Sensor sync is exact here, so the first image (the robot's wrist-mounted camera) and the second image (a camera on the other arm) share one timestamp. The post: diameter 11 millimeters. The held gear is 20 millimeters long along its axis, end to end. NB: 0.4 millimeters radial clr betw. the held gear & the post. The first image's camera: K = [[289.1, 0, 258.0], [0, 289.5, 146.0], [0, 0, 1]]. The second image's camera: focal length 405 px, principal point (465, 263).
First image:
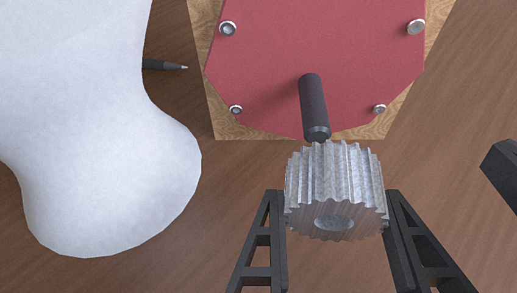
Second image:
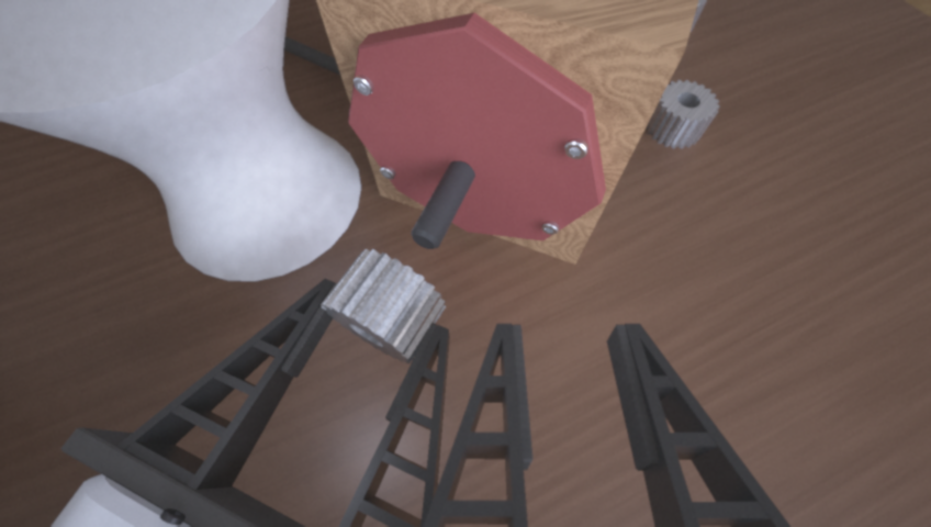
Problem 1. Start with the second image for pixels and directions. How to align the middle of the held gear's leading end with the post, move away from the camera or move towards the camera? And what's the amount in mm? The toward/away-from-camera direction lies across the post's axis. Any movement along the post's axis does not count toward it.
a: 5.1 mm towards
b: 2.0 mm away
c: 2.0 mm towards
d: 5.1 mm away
d
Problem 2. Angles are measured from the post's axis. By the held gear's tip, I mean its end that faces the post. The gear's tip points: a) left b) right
b
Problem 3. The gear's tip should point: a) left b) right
a
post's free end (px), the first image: (318, 137)
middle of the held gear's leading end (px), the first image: (331, 168)
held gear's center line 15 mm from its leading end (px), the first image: (333, 208)
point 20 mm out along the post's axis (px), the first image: (324, 181)
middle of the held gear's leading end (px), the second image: (403, 281)
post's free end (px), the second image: (423, 242)
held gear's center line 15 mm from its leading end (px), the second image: (375, 321)
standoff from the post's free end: 17.4 mm
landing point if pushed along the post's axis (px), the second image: (427, 237)
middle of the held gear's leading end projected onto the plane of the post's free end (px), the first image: (324, 129)
